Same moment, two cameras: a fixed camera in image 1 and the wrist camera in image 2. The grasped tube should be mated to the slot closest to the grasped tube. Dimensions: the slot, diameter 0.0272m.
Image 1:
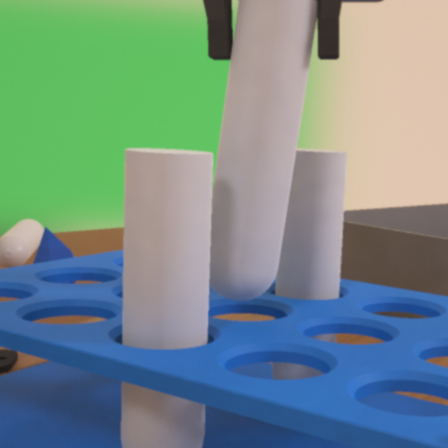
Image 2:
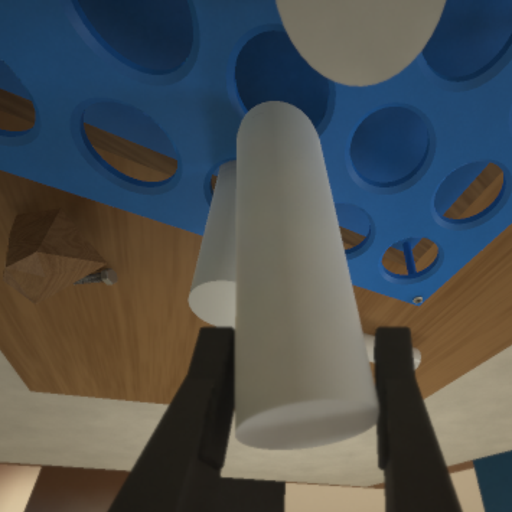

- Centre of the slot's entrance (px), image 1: [245, 308]
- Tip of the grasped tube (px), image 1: [235, 298]
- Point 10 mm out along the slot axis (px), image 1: [246, 278]
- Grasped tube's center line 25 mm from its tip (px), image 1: [246, 220]
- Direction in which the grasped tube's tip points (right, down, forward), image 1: [-0.16, 0.97, 0.16]
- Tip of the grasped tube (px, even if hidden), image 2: [277, 130]
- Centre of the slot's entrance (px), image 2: [282, 94]
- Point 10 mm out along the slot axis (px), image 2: [280, 111]
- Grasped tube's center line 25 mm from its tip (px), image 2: [283, 179]
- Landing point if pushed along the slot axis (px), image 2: [278, 121]
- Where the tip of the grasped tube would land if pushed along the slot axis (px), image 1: [234, 313]
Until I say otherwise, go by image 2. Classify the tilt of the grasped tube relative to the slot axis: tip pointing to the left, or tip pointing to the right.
Left
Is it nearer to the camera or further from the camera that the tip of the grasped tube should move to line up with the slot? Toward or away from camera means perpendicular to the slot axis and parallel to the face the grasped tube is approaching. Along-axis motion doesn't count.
Nearer
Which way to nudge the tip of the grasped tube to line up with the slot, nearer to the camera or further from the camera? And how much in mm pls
Nearer, 8 mm
